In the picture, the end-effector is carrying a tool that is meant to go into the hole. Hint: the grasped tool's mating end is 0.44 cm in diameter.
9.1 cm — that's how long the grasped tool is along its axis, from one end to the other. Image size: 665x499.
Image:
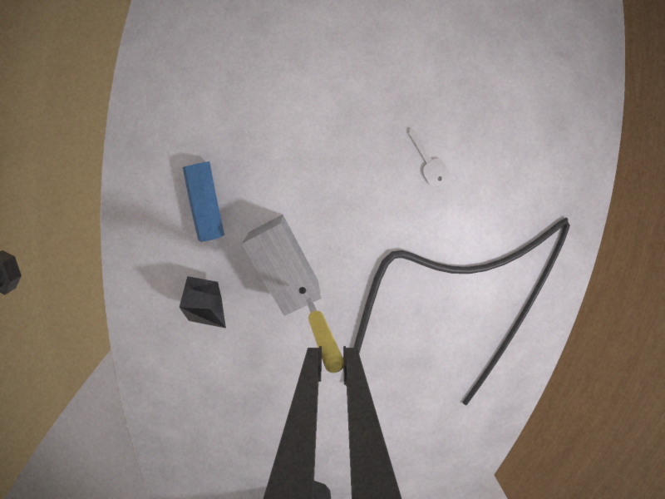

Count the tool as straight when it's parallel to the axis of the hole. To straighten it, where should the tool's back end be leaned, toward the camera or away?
It should be leaned away from the camera.
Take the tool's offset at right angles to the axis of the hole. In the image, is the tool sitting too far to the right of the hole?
Yes
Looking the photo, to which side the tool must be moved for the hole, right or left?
Left
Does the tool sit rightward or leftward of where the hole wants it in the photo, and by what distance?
Rightward, 3.6 mm
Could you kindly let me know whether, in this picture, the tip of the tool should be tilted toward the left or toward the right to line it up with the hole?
The tip should be tilted toward the right.
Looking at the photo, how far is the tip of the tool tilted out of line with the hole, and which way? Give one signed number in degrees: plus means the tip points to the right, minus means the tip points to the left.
-6°
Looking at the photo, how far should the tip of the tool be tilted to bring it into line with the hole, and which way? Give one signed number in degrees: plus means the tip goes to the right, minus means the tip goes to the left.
6°
